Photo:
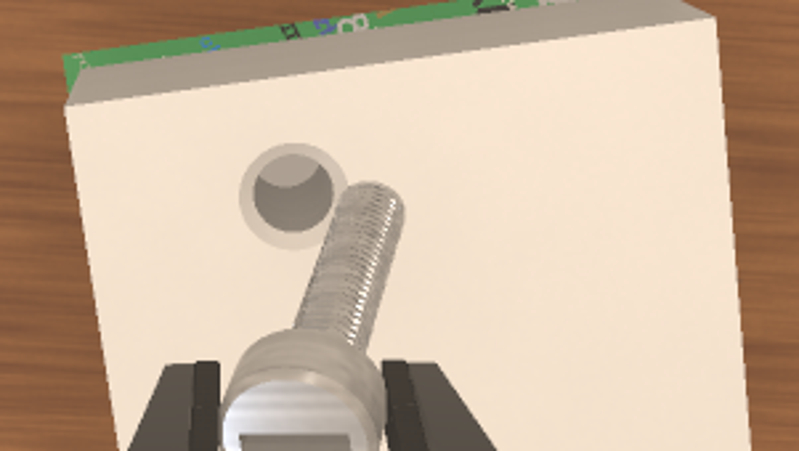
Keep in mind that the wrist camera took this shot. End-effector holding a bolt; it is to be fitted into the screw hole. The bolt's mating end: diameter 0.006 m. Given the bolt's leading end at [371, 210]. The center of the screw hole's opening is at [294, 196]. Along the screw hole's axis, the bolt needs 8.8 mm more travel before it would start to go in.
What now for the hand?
Tilt the bolt's back end 14° right and 15° toward the top of the picture, pivoting on its tip. Shift the bolt 0.62 cm left and 0.09 cm toward the bottom of the picture. Then guide it straight in.
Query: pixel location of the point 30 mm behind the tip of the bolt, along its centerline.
[305, 411]
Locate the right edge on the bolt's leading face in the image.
[405, 214]
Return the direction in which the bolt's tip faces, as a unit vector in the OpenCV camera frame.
[0.22, -0.44, 0.87]
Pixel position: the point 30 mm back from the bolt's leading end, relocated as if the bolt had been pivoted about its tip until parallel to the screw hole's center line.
[409, 314]
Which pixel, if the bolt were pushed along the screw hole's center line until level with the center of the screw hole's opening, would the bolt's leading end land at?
[363, 187]
